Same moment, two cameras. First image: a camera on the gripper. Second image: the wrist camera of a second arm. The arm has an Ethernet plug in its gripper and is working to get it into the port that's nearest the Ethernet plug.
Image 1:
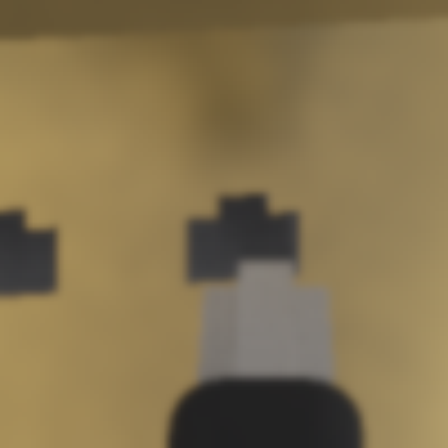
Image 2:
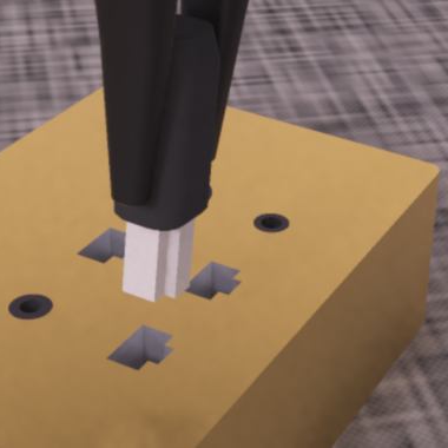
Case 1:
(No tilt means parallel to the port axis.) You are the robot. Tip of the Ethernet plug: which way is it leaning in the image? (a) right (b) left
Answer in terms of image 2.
b
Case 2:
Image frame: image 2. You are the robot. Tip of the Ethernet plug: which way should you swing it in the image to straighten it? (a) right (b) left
a
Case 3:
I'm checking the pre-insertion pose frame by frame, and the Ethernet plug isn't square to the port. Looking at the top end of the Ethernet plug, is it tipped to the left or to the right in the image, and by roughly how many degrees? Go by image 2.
To the right, about 4°
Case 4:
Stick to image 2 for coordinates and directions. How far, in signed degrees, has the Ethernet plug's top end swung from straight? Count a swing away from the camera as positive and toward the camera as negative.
+5°
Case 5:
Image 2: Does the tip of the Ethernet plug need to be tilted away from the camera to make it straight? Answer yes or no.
yes
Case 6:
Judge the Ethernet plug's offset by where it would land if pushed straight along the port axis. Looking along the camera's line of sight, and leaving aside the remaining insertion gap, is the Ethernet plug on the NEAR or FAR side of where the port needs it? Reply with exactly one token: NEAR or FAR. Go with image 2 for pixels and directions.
NEAR
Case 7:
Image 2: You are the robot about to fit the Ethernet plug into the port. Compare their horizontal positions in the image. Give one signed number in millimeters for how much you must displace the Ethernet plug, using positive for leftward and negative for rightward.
+3 mm
